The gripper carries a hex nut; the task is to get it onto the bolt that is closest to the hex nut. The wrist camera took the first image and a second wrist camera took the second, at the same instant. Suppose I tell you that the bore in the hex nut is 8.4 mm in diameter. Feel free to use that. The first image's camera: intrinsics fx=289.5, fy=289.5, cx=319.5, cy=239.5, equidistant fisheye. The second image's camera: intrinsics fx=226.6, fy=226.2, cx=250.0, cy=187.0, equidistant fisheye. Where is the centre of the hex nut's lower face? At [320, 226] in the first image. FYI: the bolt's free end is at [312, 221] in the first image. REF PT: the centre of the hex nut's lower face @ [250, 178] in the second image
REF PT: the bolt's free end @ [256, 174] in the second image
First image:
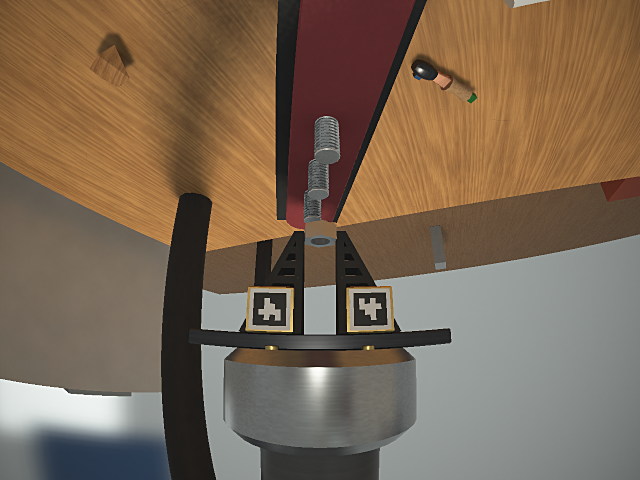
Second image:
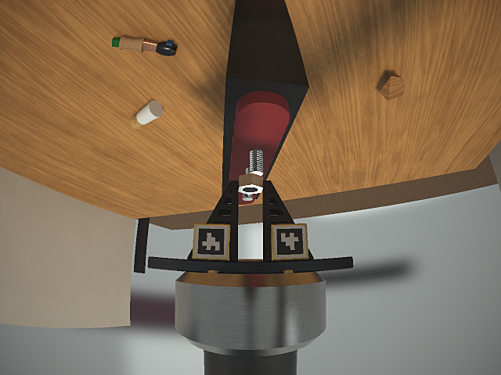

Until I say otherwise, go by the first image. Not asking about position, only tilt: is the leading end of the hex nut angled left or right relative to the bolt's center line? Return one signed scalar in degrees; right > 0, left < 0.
0
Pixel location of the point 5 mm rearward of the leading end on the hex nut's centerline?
[320, 237]
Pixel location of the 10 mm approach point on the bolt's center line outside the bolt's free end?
[312, 242]
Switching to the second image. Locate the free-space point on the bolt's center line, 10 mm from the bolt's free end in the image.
[256, 190]
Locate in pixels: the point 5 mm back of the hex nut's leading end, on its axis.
[250, 186]
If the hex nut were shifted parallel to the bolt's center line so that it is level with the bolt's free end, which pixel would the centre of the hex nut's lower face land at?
[250, 174]
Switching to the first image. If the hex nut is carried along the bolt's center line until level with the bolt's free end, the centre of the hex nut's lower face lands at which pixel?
[320, 221]
